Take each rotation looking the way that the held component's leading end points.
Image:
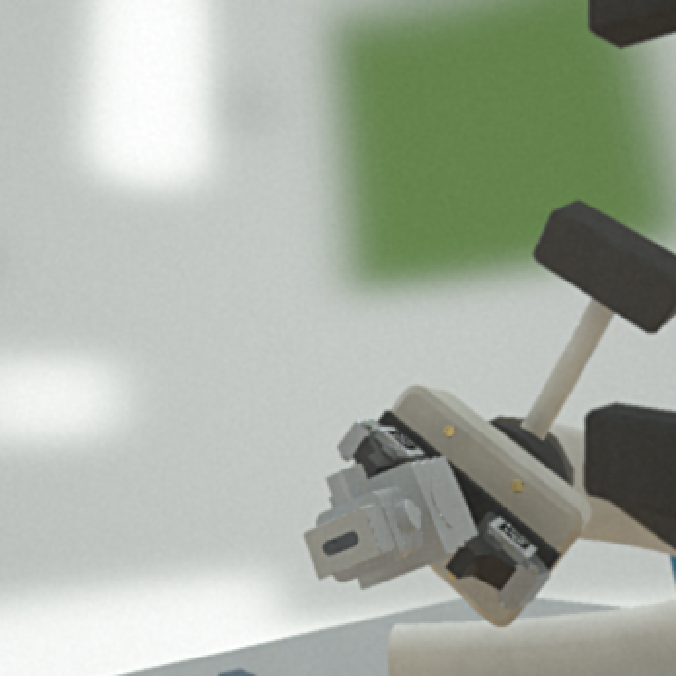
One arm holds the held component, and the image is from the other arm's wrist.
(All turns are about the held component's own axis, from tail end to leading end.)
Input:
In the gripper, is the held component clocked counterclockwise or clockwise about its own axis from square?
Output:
Counterclockwise
